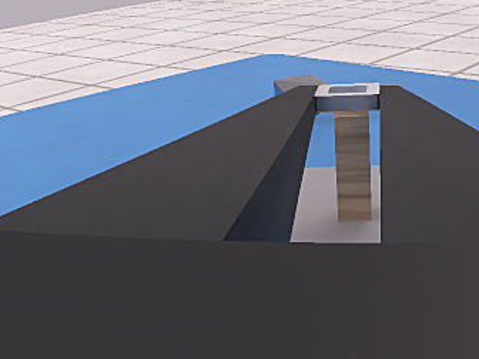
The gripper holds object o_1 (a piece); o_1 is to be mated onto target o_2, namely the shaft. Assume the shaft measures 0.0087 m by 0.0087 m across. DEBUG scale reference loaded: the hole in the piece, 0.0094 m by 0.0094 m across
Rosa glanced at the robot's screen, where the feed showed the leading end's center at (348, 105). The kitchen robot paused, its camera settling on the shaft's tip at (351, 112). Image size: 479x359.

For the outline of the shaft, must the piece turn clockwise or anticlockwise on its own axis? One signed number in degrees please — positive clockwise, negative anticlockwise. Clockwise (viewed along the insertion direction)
-3

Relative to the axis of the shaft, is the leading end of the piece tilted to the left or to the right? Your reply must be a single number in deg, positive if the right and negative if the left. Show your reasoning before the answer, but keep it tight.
Leading end at (348, 105)
10 mm back along its center line: (346, 65)
If it were straight, that would be at (347, 66)
The difference has a component of 0.6 px to the left
At about 4.06 px/mm, that's 0.6 / 4.06 = 0.1 mm
Its top leans asin(0.1 / 10) = 1° that way, so its leading end points to the right
So: 1

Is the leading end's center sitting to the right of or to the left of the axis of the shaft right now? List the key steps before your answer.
Leading end at (348, 105), shaft at (351, 112)
Gap along the axis ≈ 2.3 mm
Pushed straight on, it lands at (348, 114)
Its miss has a component of 2.5 px to the left
Scale that way ≈ 3.98 px/mm
Offset = 2.5 / 3.98 = 0.6 mm
So: left

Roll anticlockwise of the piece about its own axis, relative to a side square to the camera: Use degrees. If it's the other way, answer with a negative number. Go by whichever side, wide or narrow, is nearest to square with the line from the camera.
-3

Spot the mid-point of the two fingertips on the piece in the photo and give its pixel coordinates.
(349, 91)

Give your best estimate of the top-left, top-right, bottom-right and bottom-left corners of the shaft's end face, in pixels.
(334, 108), (367, 107), (369, 116), (334, 117)

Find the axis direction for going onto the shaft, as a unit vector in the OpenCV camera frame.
[0.02, 0.97, 0.24]

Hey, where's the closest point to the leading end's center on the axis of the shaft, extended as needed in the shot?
(351, 103)
